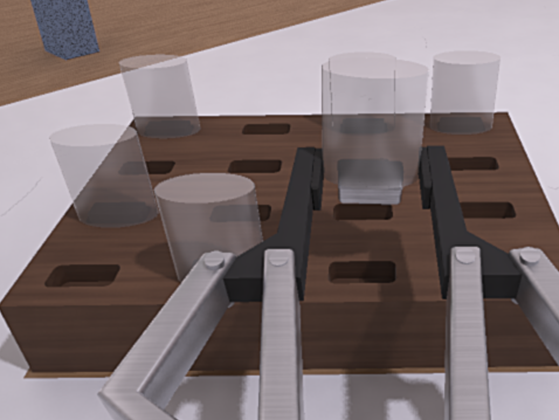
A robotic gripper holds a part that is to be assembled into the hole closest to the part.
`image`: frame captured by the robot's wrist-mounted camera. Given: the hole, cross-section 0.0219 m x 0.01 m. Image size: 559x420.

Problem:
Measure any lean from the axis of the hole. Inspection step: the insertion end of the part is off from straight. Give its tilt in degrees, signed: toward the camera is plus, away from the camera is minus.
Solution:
2°
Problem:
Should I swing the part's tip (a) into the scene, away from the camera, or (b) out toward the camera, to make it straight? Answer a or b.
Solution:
a
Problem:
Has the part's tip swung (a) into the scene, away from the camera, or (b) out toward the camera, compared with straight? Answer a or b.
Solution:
b
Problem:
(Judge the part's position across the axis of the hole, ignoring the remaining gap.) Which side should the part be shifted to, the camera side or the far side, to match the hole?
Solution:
The camera side, 5.8 mm.
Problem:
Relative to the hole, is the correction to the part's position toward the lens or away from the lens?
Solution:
Toward the lens
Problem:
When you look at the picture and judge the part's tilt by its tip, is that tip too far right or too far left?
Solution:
The tip is too far left.
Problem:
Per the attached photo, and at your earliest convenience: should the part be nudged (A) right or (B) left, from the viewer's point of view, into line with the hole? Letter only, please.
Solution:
B
